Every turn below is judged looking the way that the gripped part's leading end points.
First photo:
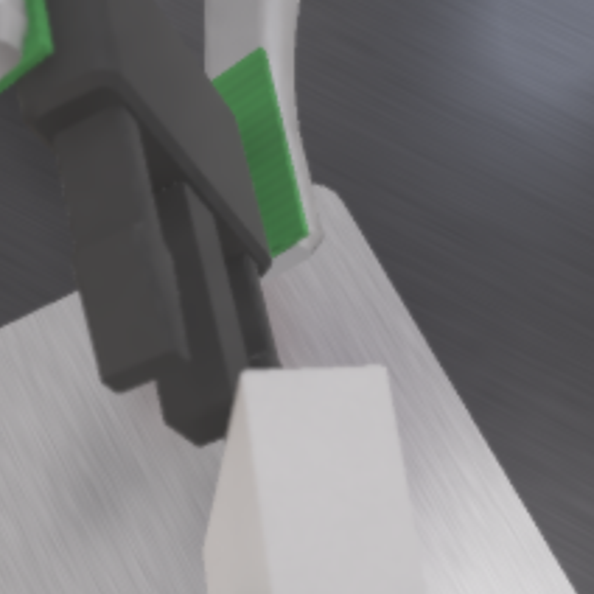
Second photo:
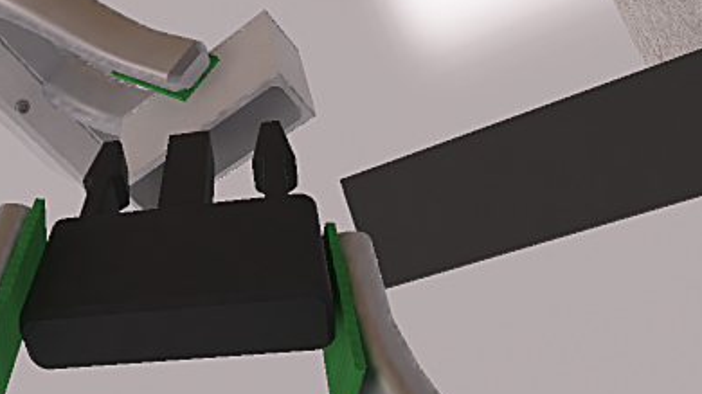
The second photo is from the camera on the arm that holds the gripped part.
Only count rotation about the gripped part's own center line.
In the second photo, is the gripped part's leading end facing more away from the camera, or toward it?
Away
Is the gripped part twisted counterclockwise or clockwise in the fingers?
Counterclockwise
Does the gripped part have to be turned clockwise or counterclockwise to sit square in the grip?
Clockwise
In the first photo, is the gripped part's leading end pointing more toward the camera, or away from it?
Toward
